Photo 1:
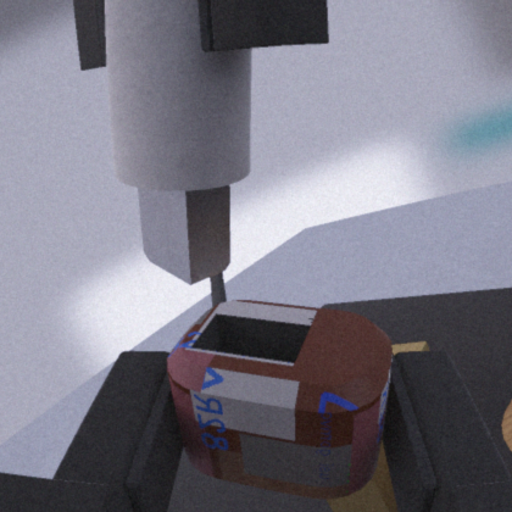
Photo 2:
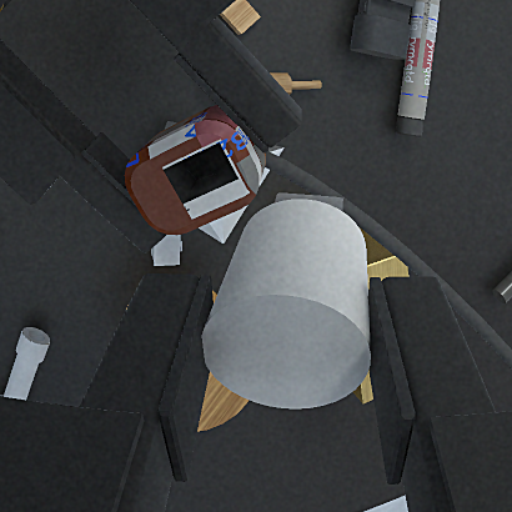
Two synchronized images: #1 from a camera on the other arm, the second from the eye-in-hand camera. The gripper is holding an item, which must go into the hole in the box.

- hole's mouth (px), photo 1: (252,336)
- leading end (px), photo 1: (186,266)
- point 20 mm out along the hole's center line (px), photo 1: (241,182)
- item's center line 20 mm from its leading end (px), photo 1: (180,146)
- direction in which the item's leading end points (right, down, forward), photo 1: [-0.04, 0.85, 0.52]
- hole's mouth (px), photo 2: (200,174)
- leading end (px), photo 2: (309,210)
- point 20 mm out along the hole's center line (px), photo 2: (175,214)
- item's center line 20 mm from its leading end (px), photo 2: (301,260)
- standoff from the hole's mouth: 0.6 mm
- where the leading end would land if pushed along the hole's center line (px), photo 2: (309,209)
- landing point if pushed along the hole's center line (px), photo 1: (187,269)
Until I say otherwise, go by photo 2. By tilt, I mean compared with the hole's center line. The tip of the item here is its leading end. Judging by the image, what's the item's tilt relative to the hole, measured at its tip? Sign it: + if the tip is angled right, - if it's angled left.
3°
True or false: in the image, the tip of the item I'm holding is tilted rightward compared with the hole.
True
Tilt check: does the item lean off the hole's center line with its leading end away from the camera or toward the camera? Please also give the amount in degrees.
2 degrees toward
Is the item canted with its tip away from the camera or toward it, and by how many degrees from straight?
Tip toward the camera, 2°
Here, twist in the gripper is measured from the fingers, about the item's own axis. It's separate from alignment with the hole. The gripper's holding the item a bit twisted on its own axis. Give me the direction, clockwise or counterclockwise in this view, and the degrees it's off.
Clockwise, 2°
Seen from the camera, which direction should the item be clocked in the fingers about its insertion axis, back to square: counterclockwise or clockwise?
counterclockwise
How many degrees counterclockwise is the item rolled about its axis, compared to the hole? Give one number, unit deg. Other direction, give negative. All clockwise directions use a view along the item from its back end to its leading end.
-27
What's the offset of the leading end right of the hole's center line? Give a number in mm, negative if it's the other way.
23.5
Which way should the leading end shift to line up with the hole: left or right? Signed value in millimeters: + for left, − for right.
23.5
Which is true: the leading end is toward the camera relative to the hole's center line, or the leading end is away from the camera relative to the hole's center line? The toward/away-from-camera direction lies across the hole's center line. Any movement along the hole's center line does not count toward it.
away
